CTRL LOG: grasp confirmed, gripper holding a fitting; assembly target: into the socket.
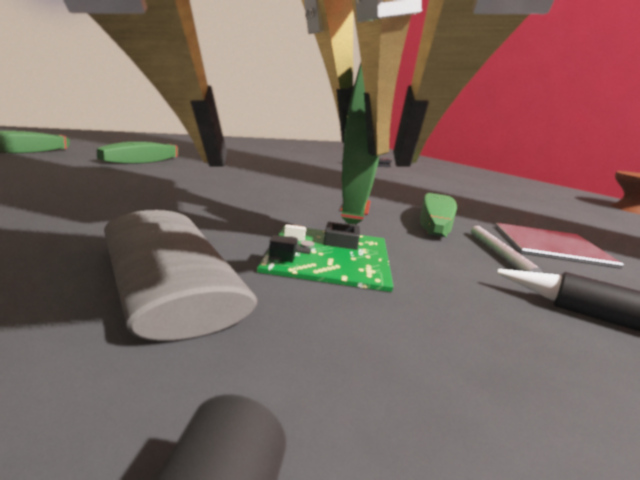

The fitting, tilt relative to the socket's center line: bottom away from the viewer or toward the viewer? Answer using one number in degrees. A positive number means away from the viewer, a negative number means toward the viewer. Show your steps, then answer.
If it were straight, the fitting would be seen about 74° from end-on
It's seen about 74° from end-on
Its rear end leans 74 - 74 = 0°
=> 0
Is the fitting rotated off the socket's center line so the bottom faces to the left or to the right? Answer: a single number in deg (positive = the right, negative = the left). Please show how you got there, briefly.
Bottom at (351, 222)
30 mm back along its center line: (360, 164)
If it were straight, that would be at (360, 164)
The difference has a component of 0.0 px to the right
At about 2.07 px/mm, that's 0.0 / 2.07 = 0.0 mm
Its rear end leans asin(0.0 / 30) = 0° that way
=> 0
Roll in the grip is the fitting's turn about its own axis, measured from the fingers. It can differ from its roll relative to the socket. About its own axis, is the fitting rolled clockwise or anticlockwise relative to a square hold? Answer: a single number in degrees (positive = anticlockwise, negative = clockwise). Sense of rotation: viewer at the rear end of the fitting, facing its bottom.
-29
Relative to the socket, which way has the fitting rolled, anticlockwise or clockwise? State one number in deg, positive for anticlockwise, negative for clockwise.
-3
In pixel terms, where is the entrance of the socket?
(343, 228)
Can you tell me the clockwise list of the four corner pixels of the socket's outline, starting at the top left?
(332, 223), (354, 226), (354, 233), (330, 229)
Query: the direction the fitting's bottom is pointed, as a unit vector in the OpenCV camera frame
[-0.10, 0.95, 0.30]
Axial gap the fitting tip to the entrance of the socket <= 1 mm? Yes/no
no
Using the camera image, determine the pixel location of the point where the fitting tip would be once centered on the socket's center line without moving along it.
(343, 221)
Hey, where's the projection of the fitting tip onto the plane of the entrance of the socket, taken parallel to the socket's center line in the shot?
(350, 229)
